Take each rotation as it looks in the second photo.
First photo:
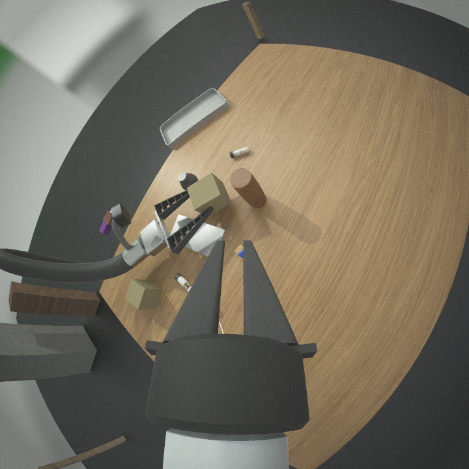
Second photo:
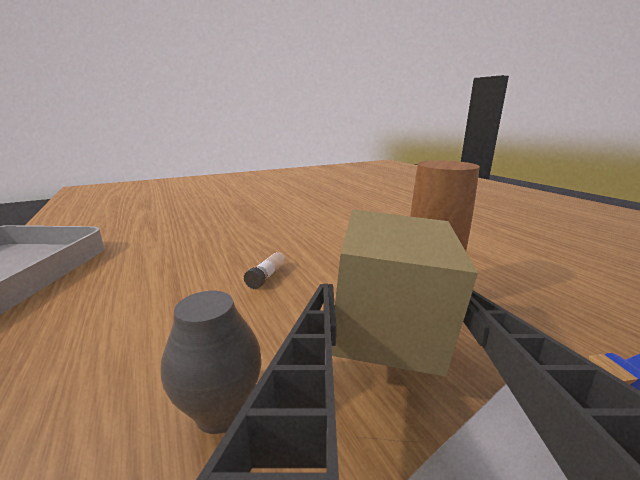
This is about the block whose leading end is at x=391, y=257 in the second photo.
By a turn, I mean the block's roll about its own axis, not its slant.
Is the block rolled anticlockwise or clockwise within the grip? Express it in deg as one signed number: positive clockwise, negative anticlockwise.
4
